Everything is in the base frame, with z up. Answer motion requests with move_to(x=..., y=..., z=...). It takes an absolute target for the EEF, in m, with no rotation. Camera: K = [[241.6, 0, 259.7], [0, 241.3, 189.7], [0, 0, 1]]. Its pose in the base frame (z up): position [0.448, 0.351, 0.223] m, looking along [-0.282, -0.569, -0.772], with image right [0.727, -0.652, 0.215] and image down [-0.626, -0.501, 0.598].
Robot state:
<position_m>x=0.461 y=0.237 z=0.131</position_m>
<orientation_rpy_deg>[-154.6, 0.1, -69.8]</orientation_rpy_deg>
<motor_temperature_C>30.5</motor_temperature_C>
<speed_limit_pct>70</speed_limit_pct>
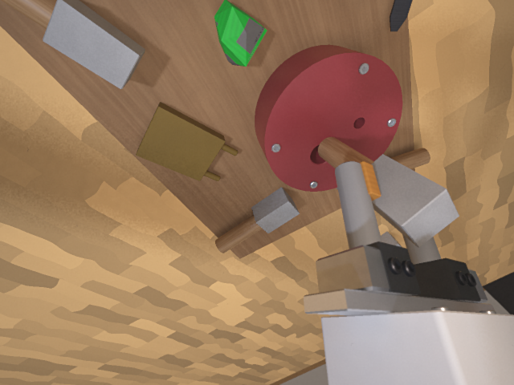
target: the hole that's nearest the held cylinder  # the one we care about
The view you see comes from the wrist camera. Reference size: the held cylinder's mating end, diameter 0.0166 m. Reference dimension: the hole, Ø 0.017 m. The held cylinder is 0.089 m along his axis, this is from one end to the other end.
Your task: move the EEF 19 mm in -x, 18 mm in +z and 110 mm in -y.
move_to(x=0.442, y=0.127, z=0.149)
